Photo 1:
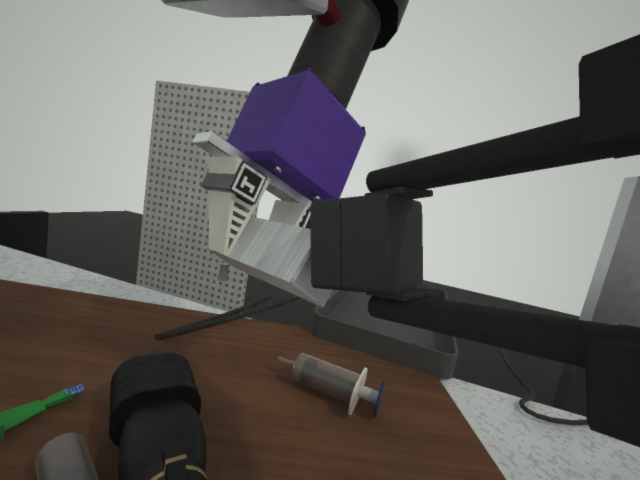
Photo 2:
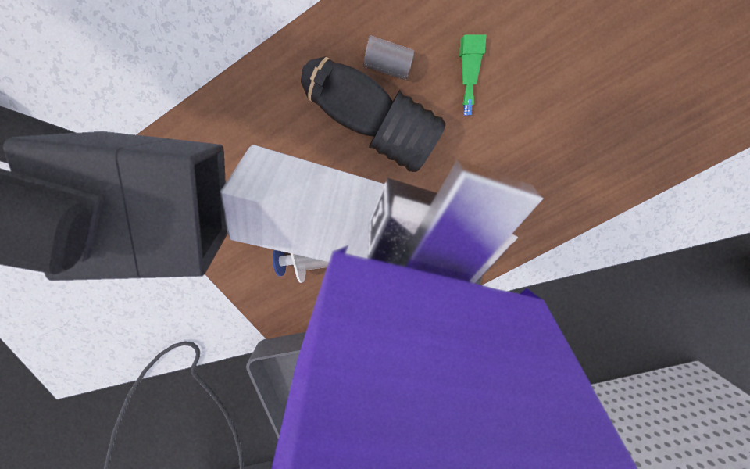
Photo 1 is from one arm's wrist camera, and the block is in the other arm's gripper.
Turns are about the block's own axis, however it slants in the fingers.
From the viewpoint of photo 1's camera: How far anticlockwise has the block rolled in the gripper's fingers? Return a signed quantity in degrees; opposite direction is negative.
-10.9
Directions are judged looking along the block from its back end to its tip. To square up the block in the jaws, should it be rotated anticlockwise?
No
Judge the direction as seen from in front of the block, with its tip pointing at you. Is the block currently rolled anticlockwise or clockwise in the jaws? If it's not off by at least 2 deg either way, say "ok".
Clockwise
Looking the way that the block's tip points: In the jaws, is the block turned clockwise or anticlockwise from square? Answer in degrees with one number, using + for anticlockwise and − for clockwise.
10.9
